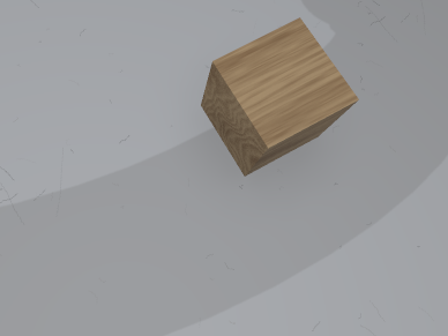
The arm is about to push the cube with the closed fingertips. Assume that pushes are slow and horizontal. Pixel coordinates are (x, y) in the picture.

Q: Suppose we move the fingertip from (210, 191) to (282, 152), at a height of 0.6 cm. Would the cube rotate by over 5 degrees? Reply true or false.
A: true
